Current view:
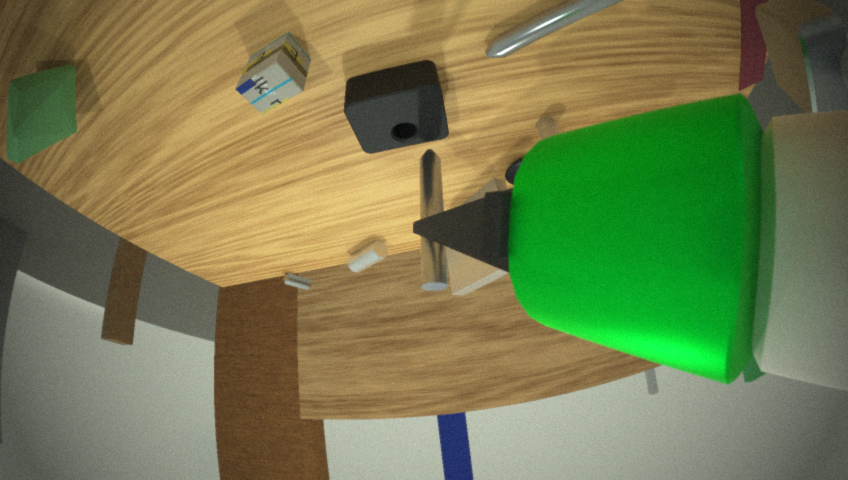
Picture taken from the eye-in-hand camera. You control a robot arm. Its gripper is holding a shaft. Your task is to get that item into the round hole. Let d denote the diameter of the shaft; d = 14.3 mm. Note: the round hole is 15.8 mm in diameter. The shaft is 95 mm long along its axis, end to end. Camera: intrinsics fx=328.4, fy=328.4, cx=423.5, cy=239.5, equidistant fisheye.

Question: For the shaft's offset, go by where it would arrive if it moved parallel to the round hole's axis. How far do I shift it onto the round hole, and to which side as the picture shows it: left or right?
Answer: 15 mm to the left
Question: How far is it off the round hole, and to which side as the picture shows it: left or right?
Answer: 15 mm to the right
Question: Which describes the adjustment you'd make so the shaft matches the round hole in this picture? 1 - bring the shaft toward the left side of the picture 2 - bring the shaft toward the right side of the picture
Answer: 1
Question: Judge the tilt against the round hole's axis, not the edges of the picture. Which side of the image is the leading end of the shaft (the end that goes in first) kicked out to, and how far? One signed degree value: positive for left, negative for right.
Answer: -5°
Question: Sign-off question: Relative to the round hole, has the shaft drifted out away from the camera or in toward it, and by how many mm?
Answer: Out away from the camera, 15 mm
